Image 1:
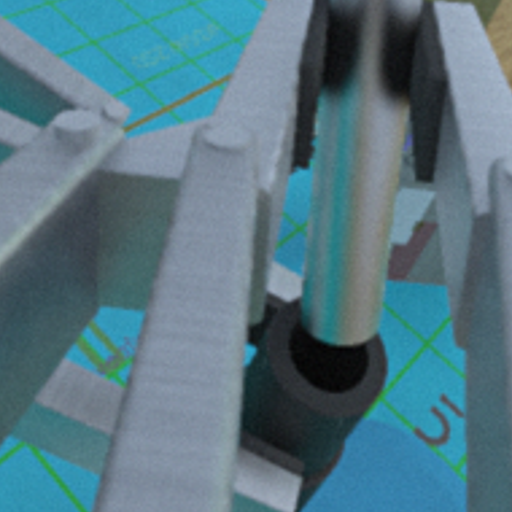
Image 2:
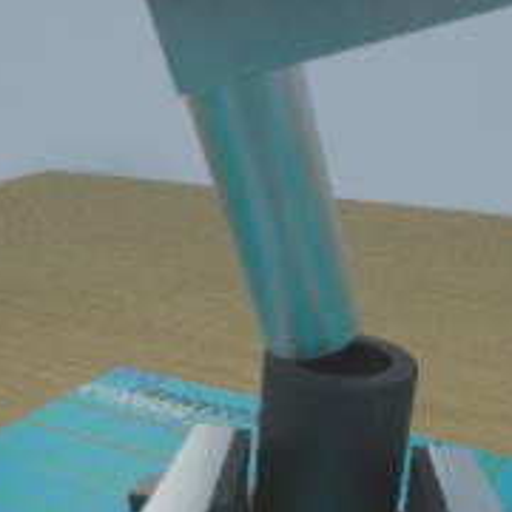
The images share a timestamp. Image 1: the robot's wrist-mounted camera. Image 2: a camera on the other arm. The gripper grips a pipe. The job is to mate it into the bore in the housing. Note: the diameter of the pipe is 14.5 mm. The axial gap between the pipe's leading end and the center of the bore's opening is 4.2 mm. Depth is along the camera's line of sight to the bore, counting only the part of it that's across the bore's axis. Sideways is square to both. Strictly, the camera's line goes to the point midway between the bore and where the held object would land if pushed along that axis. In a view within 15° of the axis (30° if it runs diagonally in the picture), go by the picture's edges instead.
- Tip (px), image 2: (313, 327)
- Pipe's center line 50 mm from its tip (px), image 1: (368, 57)
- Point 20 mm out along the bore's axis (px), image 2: (355, 220)
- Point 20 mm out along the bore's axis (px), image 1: (368, 290)
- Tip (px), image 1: (339, 316)
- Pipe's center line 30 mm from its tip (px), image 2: (259, 135)
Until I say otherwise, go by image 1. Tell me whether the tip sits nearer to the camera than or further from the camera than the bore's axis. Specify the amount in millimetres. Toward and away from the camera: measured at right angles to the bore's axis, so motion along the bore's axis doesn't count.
Further, 4.1 mm
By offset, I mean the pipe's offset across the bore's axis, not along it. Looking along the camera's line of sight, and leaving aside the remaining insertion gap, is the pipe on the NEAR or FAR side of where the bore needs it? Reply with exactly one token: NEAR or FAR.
FAR
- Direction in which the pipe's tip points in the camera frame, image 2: [0.27, 0.74, 0.62]
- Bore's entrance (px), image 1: (329, 350)
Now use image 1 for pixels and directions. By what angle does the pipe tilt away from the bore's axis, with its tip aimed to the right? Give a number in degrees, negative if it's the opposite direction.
+21
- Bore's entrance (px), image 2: (340, 356)
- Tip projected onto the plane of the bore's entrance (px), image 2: (310, 355)
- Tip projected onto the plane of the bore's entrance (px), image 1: (332, 328)
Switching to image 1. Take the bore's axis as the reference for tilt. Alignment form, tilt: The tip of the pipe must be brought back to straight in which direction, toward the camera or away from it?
The tip must be brought back 12° away from the camera.
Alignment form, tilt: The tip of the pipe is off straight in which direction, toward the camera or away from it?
The tip is off straight by 12° toward the camera.
